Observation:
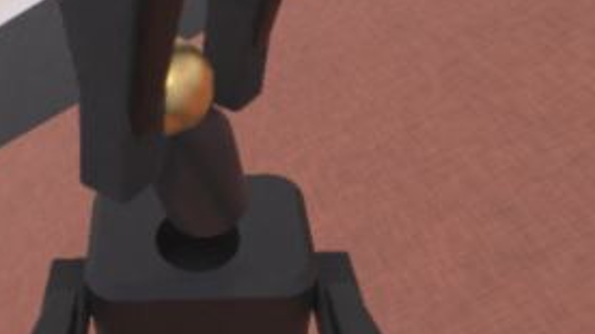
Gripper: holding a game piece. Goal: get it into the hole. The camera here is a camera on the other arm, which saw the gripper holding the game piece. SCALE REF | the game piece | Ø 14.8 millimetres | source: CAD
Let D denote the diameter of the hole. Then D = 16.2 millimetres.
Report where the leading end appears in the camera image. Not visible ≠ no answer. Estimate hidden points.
(206, 198)
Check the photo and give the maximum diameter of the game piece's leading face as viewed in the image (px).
79
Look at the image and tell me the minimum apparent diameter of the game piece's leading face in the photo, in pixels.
69
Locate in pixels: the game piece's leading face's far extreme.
(204, 164)
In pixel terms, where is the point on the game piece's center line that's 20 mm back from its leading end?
(183, 136)
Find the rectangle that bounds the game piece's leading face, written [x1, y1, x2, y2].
[168, 164, 246, 235]
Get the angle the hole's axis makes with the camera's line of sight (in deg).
40
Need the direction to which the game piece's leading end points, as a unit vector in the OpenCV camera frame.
[0.20, 0.57, 0.80]
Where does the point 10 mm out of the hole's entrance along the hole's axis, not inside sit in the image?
(197, 201)
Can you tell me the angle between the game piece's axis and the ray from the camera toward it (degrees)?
29
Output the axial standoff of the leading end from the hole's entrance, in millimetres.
13.9
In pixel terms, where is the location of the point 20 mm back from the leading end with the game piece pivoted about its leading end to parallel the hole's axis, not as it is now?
(206, 109)
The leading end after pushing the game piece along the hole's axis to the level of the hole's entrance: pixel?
(206, 250)
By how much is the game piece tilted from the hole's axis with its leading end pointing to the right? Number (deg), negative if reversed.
10
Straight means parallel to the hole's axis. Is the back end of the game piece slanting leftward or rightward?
It slants leftward.
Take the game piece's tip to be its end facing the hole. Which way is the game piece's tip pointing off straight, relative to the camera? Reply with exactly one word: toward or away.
away
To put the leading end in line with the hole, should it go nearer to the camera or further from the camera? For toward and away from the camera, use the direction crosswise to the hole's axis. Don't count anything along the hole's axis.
further
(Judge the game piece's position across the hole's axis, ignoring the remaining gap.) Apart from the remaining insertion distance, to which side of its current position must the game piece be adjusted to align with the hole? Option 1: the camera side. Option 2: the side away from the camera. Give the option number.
2
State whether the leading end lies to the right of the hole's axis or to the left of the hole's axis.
right
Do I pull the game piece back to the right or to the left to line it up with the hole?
left
